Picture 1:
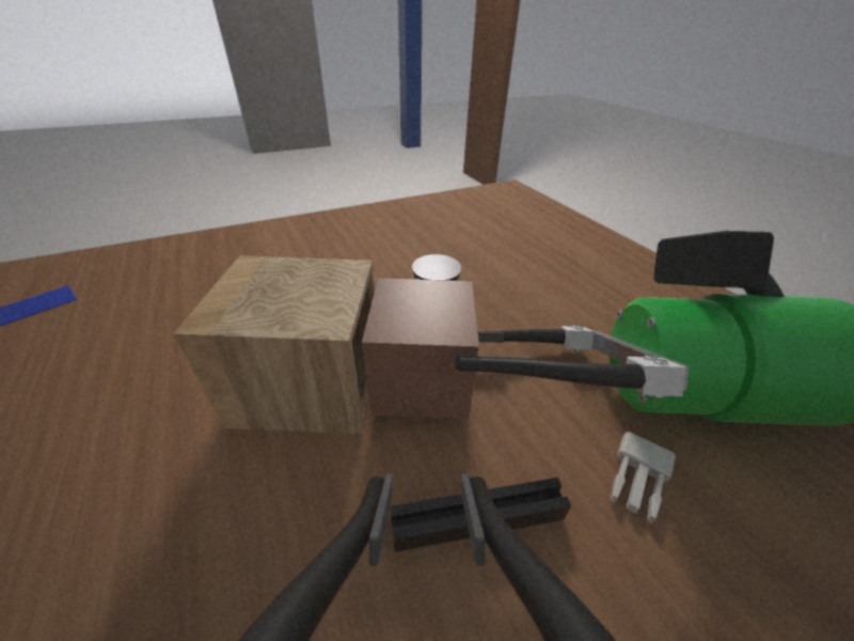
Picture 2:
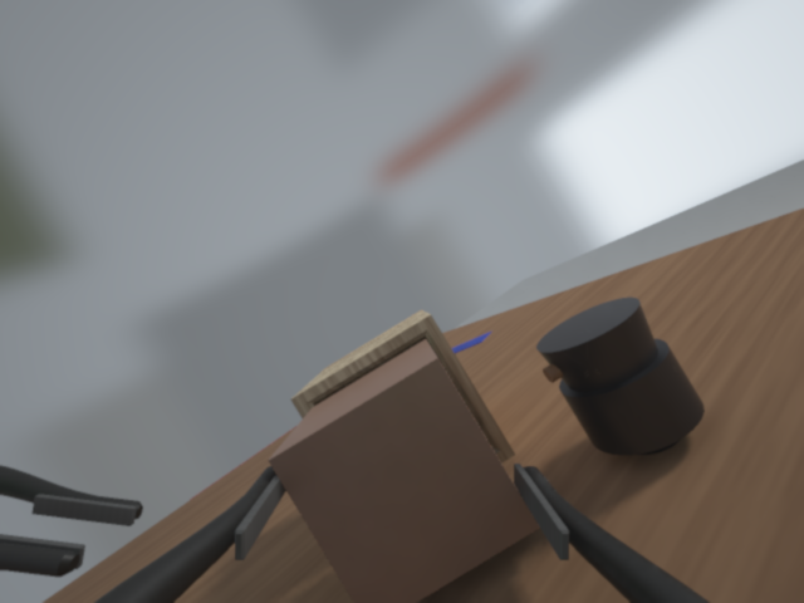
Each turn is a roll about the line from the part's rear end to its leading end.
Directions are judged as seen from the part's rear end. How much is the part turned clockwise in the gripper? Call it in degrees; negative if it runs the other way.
-31

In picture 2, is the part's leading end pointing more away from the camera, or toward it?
away

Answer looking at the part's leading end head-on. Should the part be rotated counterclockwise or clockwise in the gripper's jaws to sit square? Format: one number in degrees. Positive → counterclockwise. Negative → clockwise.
+31

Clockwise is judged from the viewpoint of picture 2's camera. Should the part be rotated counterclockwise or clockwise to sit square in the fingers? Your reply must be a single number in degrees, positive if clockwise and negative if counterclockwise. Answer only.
+31
